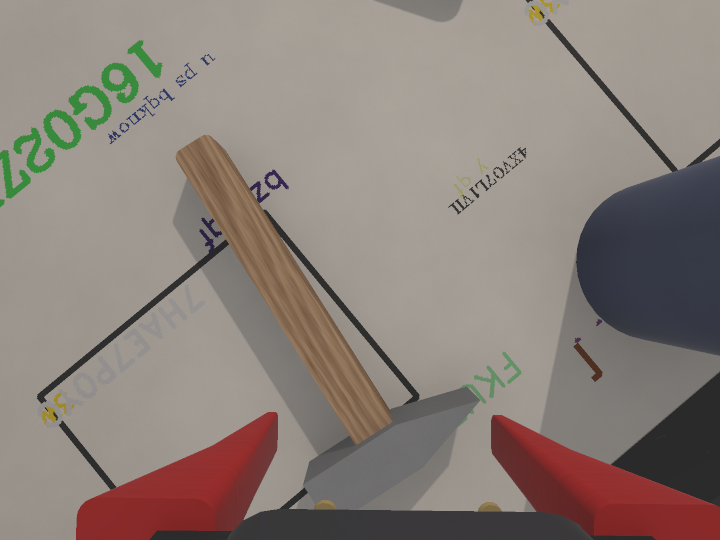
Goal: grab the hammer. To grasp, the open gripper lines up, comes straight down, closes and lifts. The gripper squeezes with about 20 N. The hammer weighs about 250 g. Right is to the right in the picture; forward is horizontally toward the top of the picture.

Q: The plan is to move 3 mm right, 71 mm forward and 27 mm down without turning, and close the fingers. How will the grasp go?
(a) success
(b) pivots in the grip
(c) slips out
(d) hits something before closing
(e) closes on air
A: d

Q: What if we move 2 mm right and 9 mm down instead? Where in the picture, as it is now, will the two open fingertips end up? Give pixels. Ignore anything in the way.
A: (287, 423) and (489, 425)

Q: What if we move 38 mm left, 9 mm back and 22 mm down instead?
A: (203, 433) and (390, 436)

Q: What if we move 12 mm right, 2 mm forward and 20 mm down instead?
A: (315, 409) and (503, 411)

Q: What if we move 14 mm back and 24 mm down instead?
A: (288, 442) and (473, 445)

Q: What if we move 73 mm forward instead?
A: (278, 243) and (489, 246)

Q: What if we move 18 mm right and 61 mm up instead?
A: (299, 533) and (656, 537)
